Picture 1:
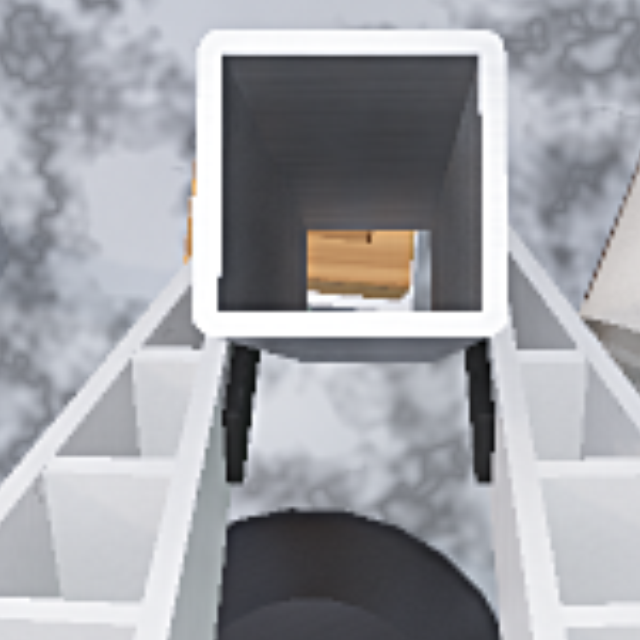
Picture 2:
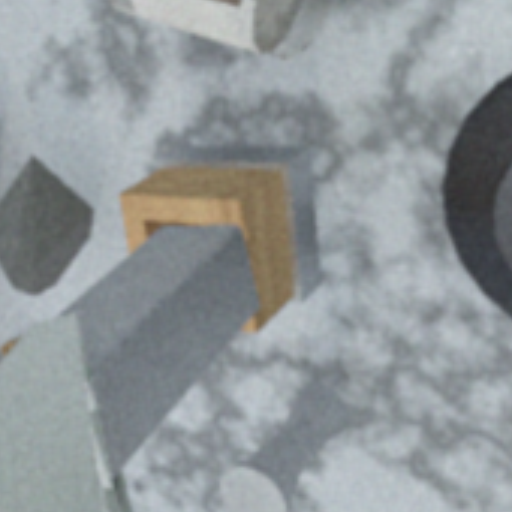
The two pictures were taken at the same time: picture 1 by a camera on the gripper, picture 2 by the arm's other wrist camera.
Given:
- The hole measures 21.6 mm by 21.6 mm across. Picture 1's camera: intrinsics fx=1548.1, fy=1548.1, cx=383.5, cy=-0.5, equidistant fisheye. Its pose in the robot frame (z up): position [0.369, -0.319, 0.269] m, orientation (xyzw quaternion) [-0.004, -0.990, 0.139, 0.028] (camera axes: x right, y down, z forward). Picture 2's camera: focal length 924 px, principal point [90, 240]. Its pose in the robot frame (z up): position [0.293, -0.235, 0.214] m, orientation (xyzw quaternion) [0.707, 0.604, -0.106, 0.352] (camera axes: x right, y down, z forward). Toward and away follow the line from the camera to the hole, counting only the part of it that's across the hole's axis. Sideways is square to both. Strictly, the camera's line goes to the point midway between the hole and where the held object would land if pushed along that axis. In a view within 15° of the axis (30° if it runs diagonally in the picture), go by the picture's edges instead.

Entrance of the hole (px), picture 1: [307, 166]
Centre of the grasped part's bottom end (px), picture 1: [368, 290]
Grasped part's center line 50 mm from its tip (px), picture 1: [363, 261]
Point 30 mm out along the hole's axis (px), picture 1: [309, 127]
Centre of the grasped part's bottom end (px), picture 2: [208, 268]
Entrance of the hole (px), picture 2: [185, 262]
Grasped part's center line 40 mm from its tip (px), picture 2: [110, 365]
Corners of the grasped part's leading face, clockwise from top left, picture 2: [157, 226], [240, 224], [261, 311], [179, 308]
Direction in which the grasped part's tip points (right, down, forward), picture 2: [0.54, -0.42, 0.73]
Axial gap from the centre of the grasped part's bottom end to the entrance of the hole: 22.5 mm
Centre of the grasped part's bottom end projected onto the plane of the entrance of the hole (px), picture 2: [255, 230]
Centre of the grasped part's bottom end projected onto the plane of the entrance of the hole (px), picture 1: [361, 304]
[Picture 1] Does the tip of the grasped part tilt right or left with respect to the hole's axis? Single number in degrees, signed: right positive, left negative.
3.1
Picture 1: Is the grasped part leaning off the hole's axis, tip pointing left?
No
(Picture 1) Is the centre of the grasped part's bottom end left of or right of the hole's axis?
Right
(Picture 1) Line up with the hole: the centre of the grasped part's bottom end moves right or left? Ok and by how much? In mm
Left, 8.3 mm
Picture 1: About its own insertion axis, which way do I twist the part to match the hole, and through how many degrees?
Clockwise, through 5.0 degrees.
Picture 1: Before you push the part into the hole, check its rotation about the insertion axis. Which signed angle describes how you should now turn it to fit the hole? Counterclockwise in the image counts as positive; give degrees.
-5.0°
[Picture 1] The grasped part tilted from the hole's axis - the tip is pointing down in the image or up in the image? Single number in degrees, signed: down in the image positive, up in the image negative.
-1.7
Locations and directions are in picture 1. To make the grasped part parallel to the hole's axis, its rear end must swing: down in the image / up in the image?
Up
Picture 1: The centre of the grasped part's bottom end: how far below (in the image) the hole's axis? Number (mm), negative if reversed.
21.1
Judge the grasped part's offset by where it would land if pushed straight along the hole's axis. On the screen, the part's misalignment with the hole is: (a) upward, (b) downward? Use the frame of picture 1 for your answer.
(b) downward
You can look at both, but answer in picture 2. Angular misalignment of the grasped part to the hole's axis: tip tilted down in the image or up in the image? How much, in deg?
Up, 3.6°
